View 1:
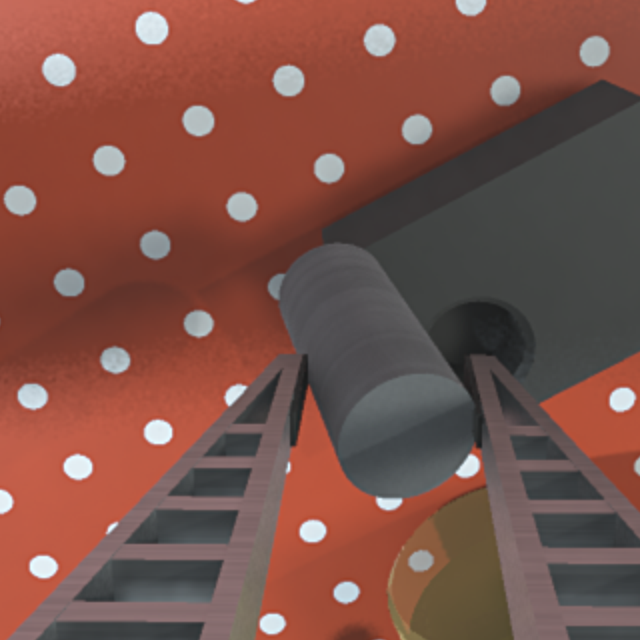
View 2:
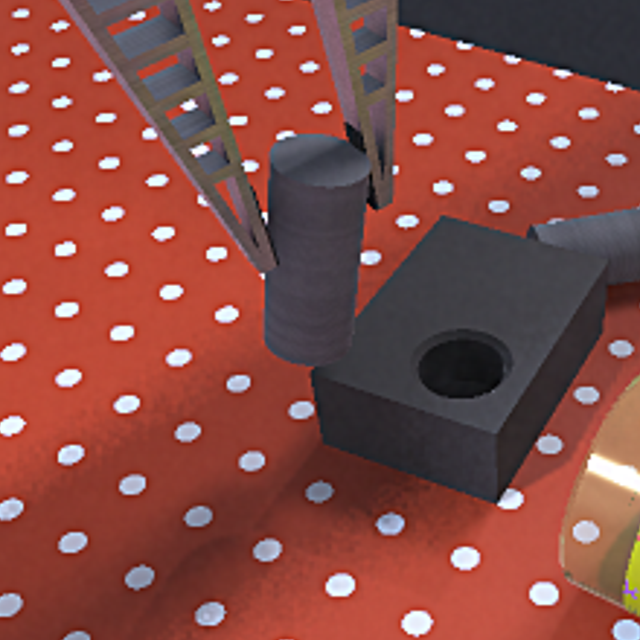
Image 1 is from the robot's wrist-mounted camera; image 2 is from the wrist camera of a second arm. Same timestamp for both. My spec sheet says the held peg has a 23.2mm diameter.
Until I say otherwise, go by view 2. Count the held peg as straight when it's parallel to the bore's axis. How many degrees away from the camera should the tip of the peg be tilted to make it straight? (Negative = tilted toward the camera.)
1.6°
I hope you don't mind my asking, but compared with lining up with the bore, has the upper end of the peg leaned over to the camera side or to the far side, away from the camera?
Far side
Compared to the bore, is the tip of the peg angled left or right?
Left.
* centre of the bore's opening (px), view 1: x=476, y=352
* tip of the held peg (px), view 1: x=333, y=294
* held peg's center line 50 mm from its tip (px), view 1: x=405, y=429
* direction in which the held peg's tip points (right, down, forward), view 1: [-0.28, -0.36, 0.89]
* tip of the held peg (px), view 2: x=307, y=337
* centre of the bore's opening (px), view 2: x=461, y=363
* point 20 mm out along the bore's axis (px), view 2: x=458, y=306
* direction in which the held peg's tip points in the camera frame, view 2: [-0.17, 0.68, 0.71]
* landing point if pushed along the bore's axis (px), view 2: x=314, y=372
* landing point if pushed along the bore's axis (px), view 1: x=330, y=272
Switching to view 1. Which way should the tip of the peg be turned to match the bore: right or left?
Right
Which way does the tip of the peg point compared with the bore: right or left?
Left
